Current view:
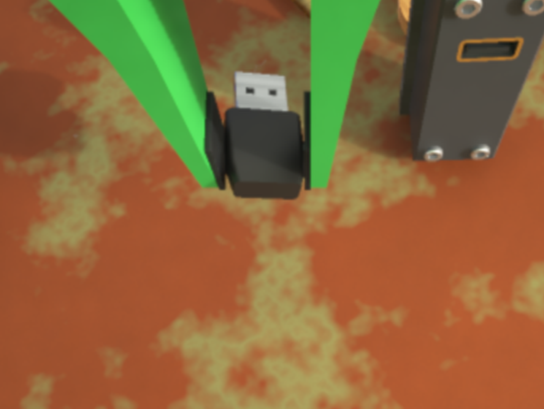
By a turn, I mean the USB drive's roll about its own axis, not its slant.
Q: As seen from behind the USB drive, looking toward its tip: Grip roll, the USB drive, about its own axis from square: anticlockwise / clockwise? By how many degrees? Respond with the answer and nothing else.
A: 12 deg clockwise
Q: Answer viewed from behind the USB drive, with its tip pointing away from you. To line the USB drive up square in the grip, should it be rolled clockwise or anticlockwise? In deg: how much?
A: 12 deg anticlockwise
